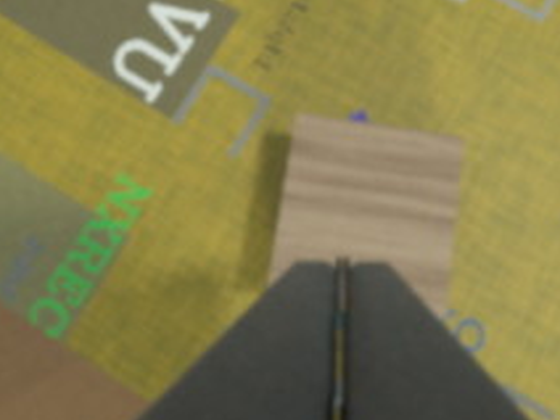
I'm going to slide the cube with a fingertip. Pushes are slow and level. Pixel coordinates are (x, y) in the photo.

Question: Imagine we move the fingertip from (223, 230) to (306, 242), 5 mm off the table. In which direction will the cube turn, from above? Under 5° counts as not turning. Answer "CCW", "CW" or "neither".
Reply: CCW
